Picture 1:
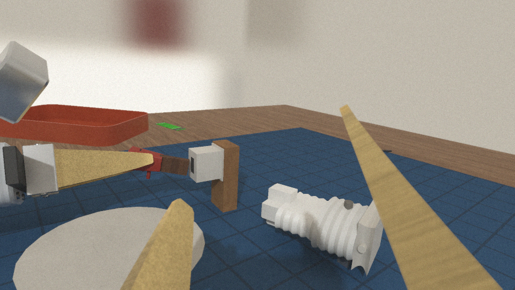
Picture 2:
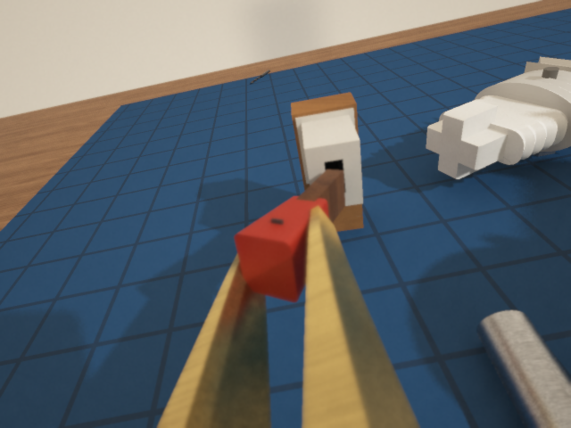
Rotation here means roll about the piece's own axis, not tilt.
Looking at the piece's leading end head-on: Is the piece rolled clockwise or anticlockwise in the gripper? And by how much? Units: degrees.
29.3° anticlockwise
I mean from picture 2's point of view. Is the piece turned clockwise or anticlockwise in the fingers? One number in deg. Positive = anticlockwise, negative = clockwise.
-29.3
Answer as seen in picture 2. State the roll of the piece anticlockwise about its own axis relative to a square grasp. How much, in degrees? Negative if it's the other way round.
-29.3
